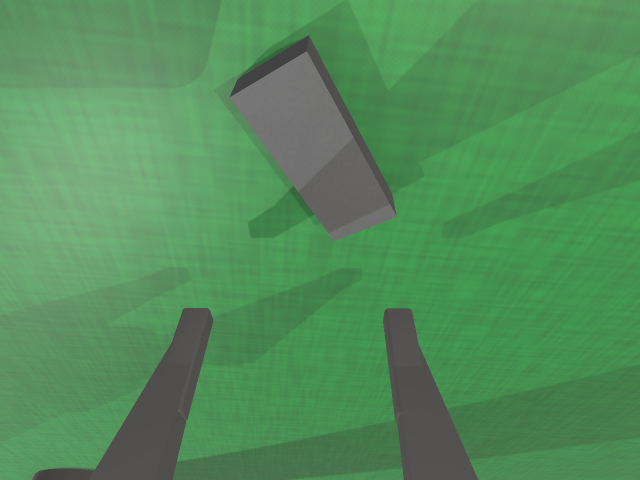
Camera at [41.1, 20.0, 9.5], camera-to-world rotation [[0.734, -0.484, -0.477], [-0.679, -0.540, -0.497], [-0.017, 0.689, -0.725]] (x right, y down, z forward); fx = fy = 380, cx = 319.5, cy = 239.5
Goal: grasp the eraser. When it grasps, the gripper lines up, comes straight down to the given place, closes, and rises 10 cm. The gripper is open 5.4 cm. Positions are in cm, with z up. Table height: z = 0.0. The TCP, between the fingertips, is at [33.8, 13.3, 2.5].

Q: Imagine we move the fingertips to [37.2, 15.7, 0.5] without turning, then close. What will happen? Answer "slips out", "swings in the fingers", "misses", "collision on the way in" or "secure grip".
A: secure grip
